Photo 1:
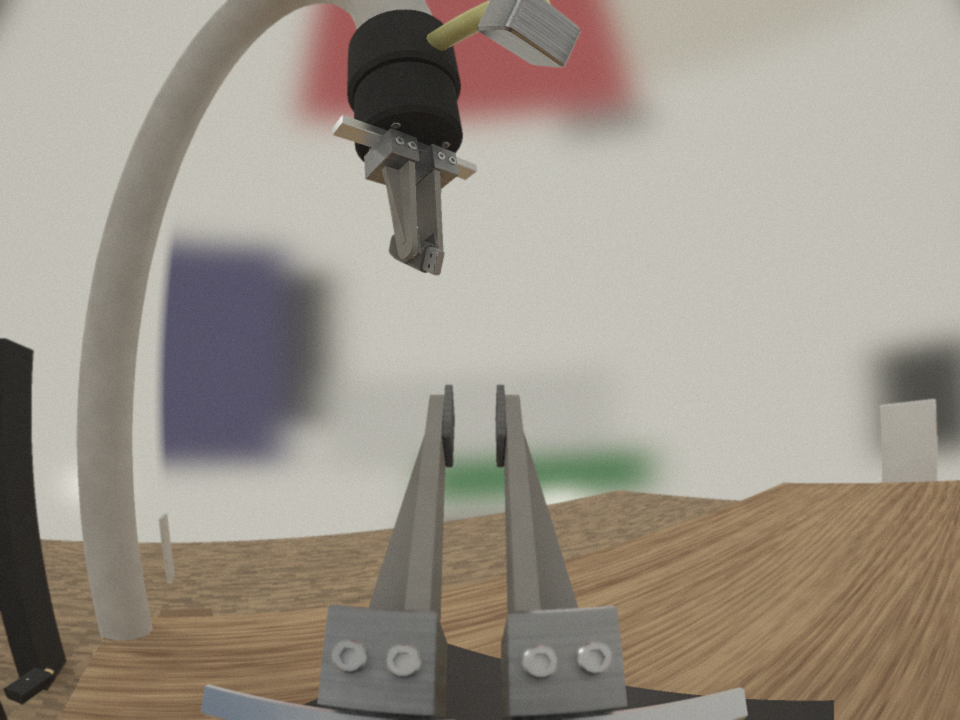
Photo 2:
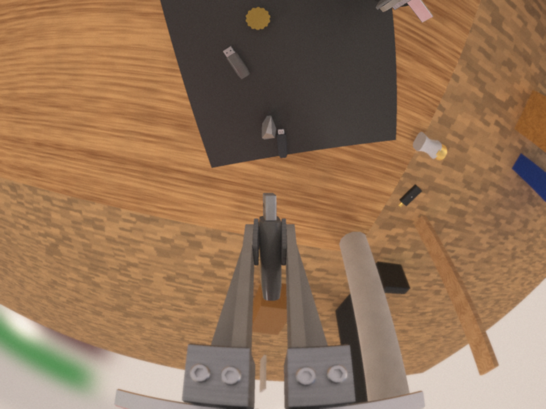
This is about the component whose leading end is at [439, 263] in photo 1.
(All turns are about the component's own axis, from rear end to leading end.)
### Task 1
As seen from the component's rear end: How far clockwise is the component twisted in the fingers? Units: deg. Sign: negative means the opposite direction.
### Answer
6
